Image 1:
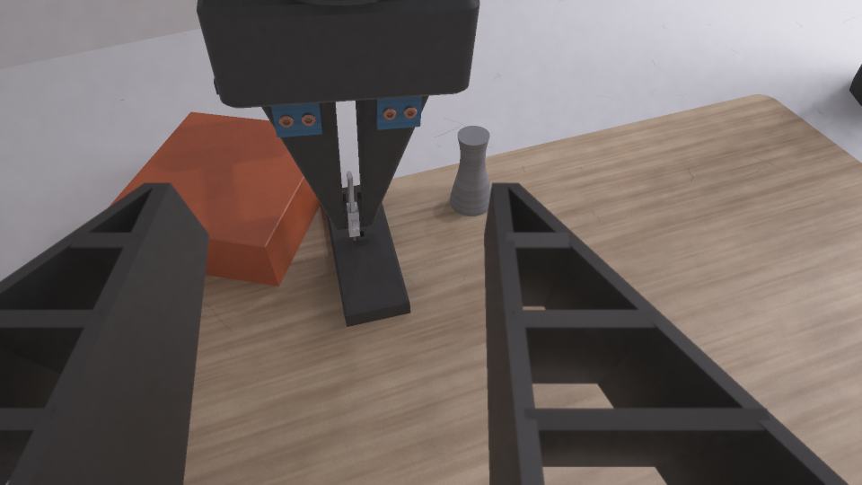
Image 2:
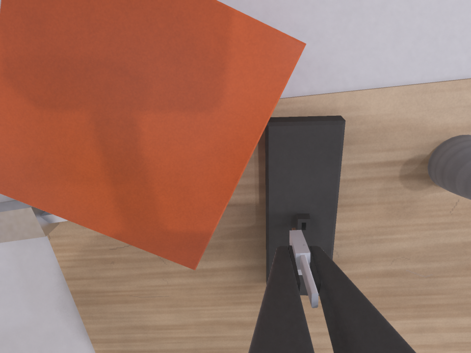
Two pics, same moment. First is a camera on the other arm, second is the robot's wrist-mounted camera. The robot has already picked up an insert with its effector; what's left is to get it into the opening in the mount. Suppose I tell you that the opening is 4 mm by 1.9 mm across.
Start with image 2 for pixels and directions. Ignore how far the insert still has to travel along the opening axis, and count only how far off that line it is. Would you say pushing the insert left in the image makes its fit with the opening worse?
Yes
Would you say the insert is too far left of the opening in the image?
Yes
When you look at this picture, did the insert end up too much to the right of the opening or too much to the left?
left
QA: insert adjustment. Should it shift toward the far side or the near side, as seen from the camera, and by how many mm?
Near side, 1.4 mm
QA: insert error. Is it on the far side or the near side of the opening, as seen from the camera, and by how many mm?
Far side, 1.4 mm
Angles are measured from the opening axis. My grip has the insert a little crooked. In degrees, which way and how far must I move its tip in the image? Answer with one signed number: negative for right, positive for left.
-4°
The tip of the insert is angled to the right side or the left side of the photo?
It is angled to the left side.
